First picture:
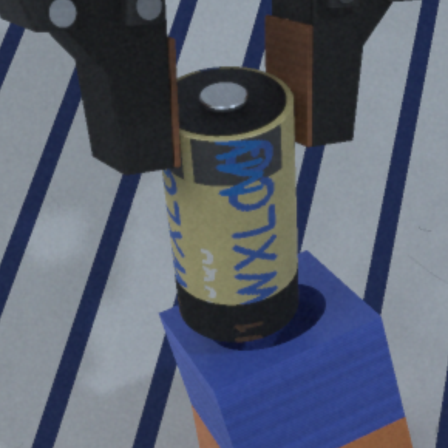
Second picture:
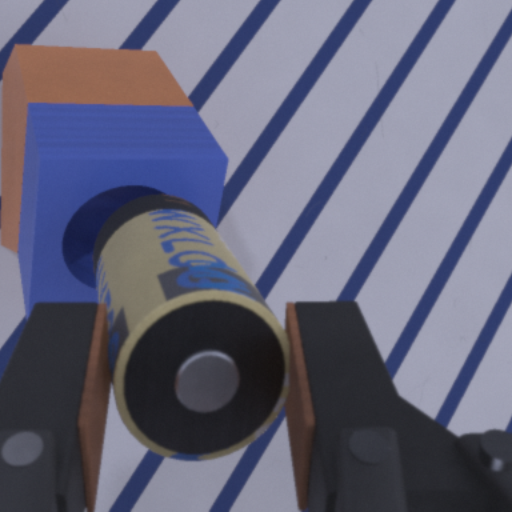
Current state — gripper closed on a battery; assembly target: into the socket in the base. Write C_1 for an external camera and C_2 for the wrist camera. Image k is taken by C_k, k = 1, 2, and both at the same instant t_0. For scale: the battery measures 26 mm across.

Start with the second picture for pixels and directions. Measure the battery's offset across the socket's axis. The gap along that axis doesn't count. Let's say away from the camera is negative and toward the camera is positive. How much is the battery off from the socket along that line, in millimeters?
-2.0 mm

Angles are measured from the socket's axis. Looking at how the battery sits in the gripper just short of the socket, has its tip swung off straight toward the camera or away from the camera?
Its tip has swung 16° away from the camera.

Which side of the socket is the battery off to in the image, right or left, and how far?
Right, 4.9 mm

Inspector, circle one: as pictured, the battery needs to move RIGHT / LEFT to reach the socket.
Left

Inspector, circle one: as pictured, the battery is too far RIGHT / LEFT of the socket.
Right
